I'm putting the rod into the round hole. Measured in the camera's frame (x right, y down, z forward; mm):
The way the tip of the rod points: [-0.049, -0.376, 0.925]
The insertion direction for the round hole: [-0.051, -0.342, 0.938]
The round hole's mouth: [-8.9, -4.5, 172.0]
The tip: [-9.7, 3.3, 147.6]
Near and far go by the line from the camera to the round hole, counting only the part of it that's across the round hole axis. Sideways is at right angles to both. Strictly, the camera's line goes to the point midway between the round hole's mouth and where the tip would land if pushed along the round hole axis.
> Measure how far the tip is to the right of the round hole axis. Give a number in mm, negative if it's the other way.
-2.2
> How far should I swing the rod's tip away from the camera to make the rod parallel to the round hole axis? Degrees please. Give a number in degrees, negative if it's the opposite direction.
+2.1
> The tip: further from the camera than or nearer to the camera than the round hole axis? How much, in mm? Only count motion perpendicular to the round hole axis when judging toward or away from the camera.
nearer, 1.0 mm
